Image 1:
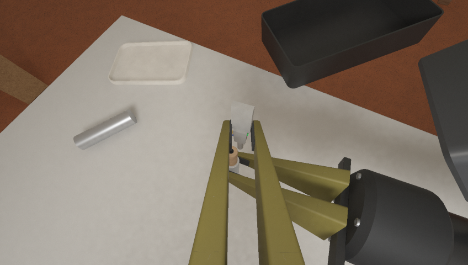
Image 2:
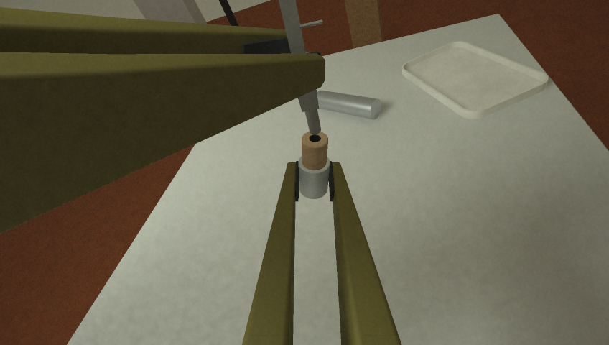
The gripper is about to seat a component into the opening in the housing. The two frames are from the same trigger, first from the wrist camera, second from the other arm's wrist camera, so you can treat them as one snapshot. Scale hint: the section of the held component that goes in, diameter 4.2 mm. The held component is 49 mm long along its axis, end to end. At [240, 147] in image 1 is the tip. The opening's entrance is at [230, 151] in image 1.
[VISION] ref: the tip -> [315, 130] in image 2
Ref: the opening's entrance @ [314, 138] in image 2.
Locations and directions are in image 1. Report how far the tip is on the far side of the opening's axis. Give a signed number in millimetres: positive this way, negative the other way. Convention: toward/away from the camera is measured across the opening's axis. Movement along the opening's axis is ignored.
-3
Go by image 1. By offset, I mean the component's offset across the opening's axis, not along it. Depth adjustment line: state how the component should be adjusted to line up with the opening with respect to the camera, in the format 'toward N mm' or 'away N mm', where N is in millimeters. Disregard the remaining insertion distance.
away 3 mm
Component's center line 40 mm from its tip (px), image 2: [290, 11]
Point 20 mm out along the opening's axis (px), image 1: [230, 134]
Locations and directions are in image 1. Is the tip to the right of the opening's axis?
Yes
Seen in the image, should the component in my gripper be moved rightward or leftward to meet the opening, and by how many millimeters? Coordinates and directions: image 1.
Leftward, 7 mm
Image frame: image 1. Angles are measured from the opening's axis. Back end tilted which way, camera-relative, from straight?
Toward the camera.
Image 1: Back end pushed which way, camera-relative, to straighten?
Away from the camera.
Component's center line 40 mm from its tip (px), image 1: [242, 116]
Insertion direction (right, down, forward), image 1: [0.00, 0.64, 0.76]
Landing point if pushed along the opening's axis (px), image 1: [239, 154]
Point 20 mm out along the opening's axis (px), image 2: [316, 93]
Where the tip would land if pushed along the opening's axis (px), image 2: [314, 150]
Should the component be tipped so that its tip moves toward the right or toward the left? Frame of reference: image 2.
Its tip should move toward the left.
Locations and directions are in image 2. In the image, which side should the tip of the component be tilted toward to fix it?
Left
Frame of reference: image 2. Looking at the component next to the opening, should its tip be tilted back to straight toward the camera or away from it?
Its tip should be tilted back toward the camera.
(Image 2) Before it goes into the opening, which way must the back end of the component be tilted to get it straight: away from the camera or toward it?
The back end must be tilted 5° away from the camera.
